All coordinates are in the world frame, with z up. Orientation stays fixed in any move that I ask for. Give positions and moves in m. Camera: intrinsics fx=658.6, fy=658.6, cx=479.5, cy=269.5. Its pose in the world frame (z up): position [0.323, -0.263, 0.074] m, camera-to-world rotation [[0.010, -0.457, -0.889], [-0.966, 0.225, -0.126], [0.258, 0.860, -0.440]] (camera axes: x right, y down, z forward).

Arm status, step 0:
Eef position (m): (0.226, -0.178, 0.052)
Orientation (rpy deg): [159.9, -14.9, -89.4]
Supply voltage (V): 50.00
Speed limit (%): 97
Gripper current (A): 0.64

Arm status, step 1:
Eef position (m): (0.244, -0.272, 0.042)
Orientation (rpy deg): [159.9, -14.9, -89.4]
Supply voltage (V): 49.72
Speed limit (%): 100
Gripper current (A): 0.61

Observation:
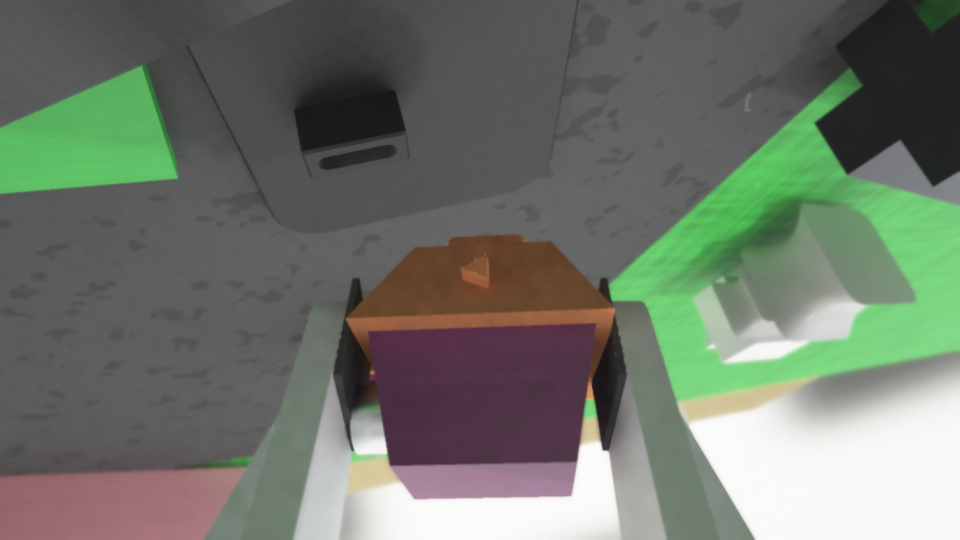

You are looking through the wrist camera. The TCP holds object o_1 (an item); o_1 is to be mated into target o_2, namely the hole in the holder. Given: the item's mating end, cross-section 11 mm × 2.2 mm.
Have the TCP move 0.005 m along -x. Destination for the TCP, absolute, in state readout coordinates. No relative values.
(0.239, -0.272, 0.042)
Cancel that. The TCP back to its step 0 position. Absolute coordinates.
(0.226, -0.178, 0.052)
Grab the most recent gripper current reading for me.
0.61 A
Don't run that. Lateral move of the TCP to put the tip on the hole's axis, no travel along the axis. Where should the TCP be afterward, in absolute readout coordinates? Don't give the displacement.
(0.243, -0.257, 0.042)
